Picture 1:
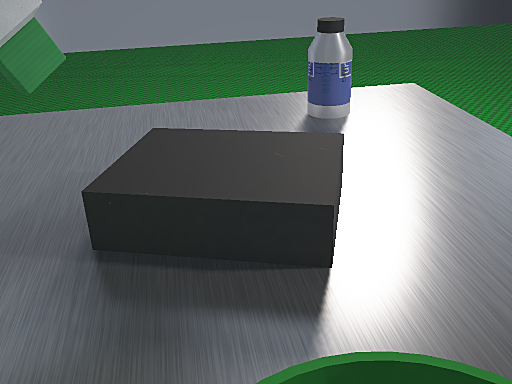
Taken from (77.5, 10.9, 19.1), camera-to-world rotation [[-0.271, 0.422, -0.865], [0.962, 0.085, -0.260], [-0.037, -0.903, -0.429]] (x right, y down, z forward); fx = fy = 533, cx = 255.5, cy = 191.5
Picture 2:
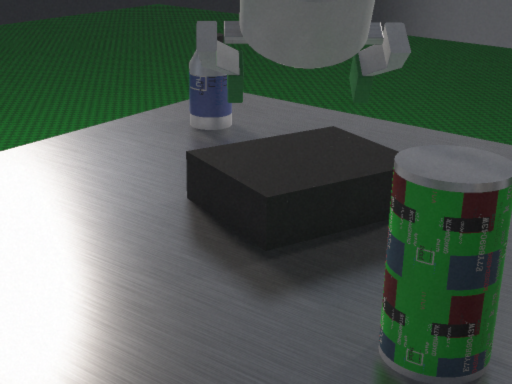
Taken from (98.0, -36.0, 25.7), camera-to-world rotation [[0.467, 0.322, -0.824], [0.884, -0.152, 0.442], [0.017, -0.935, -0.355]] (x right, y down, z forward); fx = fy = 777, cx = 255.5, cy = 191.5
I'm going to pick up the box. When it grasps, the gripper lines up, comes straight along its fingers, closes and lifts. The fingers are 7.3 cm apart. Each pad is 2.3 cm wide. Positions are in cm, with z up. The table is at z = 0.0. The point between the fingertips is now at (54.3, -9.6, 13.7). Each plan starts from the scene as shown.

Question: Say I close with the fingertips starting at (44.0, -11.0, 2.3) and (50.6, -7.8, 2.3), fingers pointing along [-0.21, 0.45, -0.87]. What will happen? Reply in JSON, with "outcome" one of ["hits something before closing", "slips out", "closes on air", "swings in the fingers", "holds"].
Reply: {"outcome": "slips out"}

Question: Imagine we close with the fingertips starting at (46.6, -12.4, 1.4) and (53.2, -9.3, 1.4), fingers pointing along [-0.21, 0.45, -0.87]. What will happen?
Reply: The fingers miss it, and close on air.

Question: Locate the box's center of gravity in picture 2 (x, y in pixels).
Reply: (303, 180)

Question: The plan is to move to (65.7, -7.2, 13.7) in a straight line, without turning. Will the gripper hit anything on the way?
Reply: No

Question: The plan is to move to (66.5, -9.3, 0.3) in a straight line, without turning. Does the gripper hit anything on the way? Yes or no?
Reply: Yes

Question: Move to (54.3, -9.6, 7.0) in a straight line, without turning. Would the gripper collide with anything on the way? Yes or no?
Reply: No
